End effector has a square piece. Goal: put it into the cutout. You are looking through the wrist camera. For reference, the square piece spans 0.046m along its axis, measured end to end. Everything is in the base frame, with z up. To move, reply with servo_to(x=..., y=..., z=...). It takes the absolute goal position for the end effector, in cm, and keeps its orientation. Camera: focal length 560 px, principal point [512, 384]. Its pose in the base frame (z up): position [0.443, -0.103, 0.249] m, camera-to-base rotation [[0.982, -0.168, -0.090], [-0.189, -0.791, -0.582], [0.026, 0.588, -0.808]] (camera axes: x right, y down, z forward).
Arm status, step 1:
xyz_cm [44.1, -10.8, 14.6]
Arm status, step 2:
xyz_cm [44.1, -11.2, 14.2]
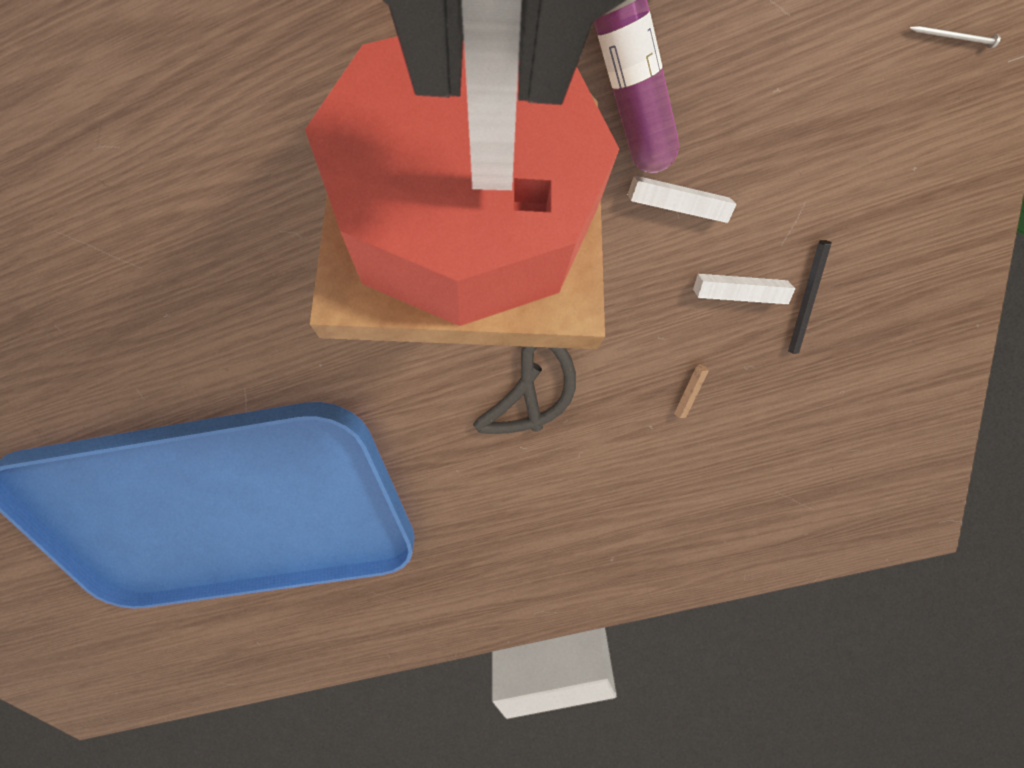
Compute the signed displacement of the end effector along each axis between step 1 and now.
[0.0, -0.4, -0.4]
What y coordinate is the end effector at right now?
-11.2 cm
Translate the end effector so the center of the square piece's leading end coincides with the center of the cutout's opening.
servo_to(x=44.9, y=-12.0, z=13.7)
